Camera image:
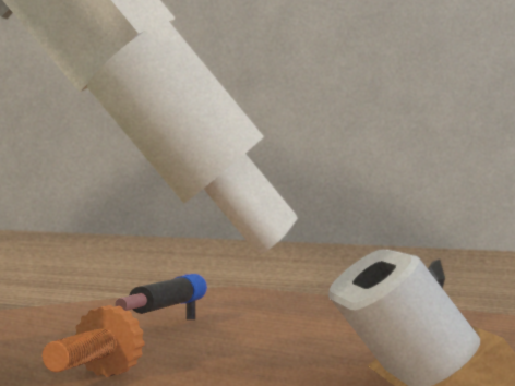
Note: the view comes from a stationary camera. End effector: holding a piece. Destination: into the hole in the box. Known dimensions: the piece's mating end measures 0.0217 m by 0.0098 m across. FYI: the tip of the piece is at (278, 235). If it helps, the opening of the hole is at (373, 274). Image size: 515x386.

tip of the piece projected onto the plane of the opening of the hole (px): (326, 297)
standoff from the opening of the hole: 21.7 mm
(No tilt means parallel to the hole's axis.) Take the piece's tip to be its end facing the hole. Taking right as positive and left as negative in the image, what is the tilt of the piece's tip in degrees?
1.8°
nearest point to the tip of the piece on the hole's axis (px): (323, 209)
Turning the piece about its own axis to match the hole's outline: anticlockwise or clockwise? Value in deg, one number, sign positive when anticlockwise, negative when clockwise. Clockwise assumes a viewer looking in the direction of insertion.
30.6
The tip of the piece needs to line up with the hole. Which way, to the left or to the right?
right
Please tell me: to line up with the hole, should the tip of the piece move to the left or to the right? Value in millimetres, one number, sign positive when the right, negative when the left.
13.7
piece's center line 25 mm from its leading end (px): (220, 165)
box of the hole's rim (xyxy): [352, 260, 396, 289]
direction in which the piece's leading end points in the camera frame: [0.64, 0.76, 0.07]
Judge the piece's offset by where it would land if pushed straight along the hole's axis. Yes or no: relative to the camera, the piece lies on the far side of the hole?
Yes
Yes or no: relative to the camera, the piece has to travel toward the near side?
Yes
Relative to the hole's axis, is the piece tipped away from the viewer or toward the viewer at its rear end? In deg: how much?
2.2° away
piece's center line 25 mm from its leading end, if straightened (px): (222, 164)
